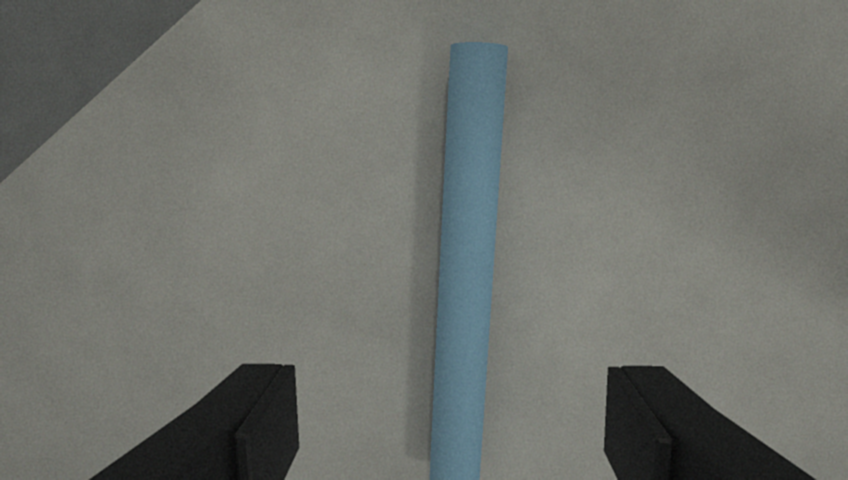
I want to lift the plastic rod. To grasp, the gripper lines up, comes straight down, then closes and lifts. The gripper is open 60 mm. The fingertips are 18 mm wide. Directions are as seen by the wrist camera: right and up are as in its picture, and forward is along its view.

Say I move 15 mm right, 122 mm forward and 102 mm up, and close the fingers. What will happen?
It's held firmly, and lifts cleanly.

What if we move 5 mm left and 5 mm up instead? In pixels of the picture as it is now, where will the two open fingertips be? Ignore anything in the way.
(272, 379) and (578, 381)

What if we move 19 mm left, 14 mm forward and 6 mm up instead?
(226, 363) and (498, 364)

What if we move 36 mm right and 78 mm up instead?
(478, 10) and (789, 4)

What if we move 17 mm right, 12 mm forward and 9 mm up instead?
(388, 348) and (668, 349)
